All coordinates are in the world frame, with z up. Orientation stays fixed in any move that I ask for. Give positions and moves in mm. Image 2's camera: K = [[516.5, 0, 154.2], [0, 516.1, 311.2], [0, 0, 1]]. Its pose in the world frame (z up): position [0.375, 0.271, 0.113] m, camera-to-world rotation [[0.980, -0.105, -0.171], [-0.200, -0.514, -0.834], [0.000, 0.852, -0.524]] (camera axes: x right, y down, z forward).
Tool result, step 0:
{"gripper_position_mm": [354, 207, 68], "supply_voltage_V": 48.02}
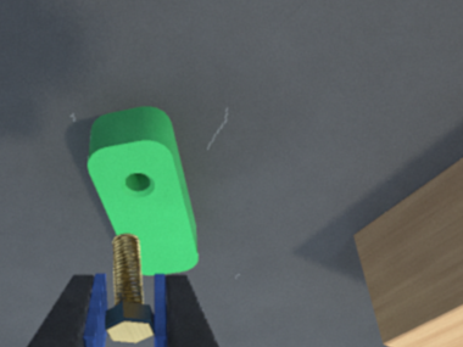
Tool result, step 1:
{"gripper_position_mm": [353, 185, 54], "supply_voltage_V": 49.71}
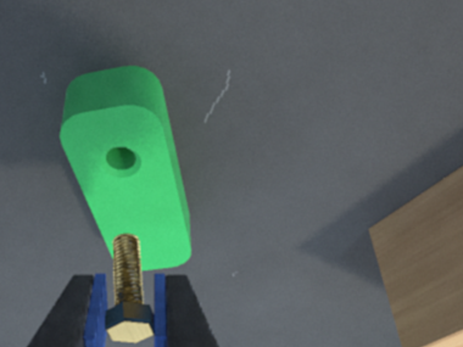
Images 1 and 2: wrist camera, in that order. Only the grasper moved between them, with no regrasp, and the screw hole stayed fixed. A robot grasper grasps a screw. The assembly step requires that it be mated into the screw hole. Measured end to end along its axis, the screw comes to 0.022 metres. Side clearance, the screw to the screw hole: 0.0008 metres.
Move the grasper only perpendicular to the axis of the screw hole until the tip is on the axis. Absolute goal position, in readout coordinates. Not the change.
[351, 184, 54]
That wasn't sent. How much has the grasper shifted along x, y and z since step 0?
[-1, -22, -14]
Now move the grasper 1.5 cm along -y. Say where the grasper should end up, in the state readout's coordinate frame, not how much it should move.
[353, 170, 54]
